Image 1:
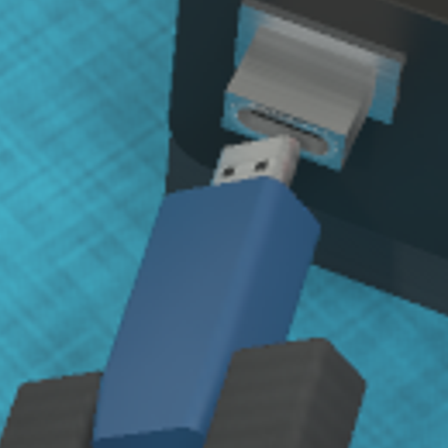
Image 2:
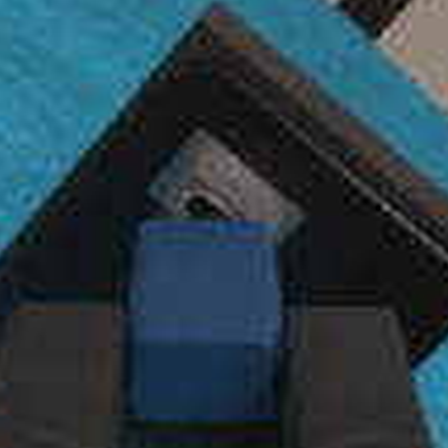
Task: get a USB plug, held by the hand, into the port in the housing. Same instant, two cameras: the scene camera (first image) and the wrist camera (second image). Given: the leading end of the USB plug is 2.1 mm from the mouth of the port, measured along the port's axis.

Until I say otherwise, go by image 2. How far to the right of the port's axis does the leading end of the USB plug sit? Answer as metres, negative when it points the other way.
-0.0012
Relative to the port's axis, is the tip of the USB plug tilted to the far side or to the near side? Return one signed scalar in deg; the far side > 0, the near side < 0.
-2
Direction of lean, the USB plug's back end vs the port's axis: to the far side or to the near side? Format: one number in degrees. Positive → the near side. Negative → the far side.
-2
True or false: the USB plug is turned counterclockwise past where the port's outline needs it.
True
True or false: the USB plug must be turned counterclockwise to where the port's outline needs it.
False
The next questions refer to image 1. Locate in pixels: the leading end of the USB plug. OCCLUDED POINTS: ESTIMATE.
[262, 147]
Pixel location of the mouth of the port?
[283, 131]
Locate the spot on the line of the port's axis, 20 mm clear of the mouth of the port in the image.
[197, 305]
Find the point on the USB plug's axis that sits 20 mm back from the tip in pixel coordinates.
[203, 331]
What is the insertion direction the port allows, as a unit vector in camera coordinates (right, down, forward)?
[0.40, -0.74, 0.54]
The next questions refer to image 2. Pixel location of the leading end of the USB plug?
[205, 228]
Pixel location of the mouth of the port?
[218, 225]
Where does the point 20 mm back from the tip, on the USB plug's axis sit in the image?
[204, 312]
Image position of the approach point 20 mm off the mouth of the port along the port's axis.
[197, 292]
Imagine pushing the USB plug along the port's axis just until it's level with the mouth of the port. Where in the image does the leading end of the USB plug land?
[207, 222]
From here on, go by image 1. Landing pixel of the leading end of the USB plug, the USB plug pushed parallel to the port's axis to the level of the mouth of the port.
[271, 130]
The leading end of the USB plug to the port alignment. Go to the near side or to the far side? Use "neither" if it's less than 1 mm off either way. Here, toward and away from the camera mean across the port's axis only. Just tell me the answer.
neither
